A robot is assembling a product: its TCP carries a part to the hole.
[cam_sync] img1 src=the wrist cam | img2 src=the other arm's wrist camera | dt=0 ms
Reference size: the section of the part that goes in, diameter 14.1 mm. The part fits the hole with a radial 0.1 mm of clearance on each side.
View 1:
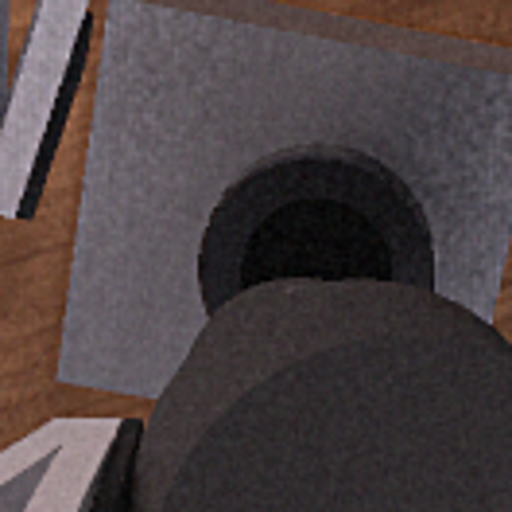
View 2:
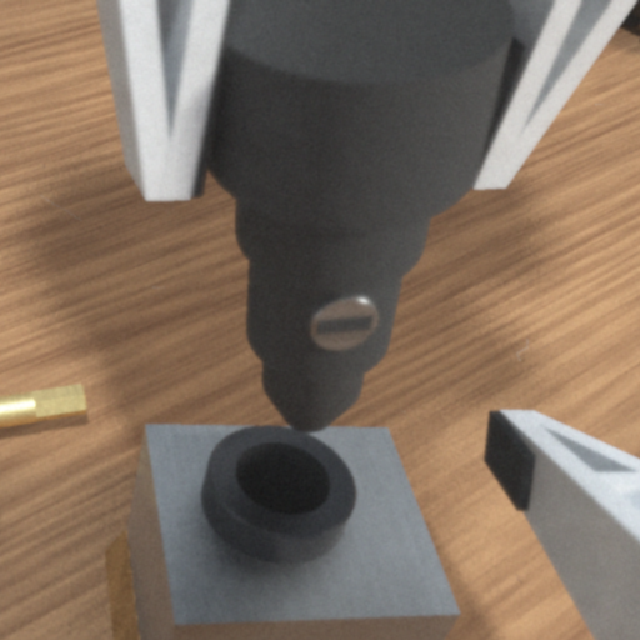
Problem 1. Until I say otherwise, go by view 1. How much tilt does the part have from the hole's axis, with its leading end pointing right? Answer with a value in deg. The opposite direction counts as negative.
-10

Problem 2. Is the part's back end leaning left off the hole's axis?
no

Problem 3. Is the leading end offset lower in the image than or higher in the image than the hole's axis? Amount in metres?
lower, 0.0047 m

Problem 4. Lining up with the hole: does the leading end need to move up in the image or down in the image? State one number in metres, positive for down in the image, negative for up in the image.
-0.0047
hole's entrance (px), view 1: [316, 274]
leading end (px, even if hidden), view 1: [270, 344]
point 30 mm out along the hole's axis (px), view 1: [305, 358]
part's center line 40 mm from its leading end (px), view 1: [343, 480]
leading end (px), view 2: [308, 414]
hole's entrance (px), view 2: [283, 477]
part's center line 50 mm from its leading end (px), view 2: [346, 93]
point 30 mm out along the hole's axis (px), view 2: [337, 316]
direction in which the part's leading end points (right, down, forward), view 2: [-0.01, 0.65, 0.76]
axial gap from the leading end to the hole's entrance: 0.0078 m
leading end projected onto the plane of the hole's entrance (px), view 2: [295, 451]
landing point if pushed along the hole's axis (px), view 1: [274, 323]

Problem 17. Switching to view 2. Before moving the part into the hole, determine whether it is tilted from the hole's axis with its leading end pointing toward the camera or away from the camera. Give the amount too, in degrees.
away, 7°

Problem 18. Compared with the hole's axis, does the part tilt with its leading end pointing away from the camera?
yes
